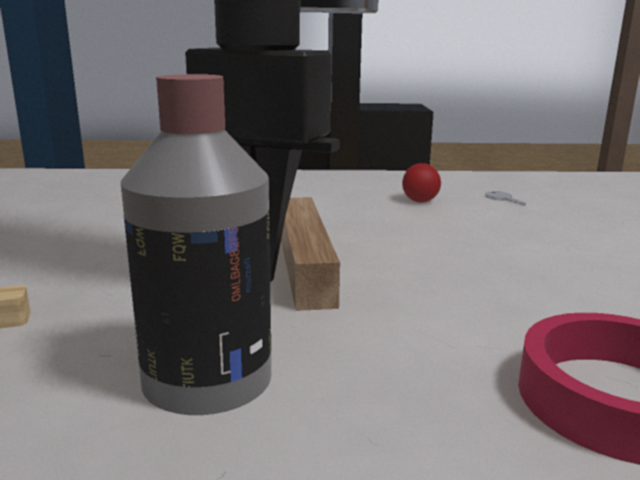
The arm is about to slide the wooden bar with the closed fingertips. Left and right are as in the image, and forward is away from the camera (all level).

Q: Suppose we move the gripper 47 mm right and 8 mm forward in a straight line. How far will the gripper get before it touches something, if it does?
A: About 10 mm
